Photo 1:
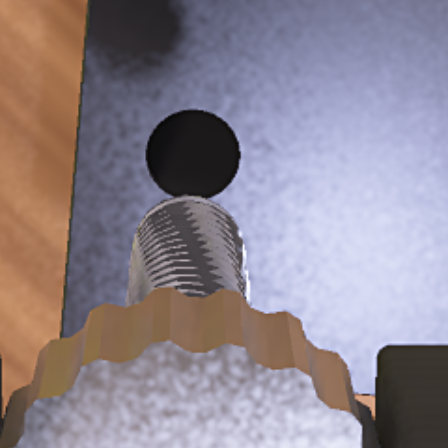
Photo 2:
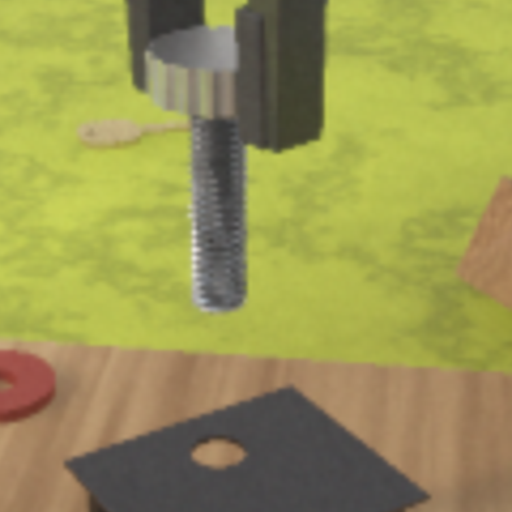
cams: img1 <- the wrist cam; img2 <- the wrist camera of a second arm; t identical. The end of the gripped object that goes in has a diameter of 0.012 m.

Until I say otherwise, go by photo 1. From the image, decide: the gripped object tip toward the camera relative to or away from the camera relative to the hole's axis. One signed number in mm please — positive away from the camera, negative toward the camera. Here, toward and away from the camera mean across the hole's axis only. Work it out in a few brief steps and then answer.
Photo 1: leading end at [188, 247], hole at [193, 155]
Photo 2: leading end at [219, 301], hole at [218, 450]
Let g be the gap along the axis, d the offset away from photo 1's camera, and s the offset to the right in photo 1
s ≈ -0.6 mm
In photo 1 it looks 9.6 mm out along the axis: 0.29 g + 0.96 d + 0.01 s = 9.6
In photo 2 it looks 31.4 mm out along the axis: 0.83 g - 0.33 d - 0.44 s = 31.4
Solving: g = 37.0 mm, d = -1.2 mm
Answer: -1.2
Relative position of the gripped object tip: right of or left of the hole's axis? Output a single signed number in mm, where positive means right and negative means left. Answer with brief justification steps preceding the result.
Leading end at [188, 247], hole at [193, 155]
Gap along the axis ≈ 36.9 mm
Pushed straight in, it lands at [188, 147]
Its miss has a component of 4.7 px left
Scale that way ≈ 7.76 px/mm
Offset = 4.7 / 7.76 = 0.6 mm
Answer: -0.6
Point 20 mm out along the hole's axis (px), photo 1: [193, 205]
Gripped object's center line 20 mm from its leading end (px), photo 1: [188, 323]
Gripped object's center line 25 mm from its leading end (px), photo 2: [218, 194]
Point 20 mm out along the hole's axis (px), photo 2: [217, 372]
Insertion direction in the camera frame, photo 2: [0.01, 0.93, 0.37]
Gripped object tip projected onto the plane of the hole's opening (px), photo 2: [220, 447]
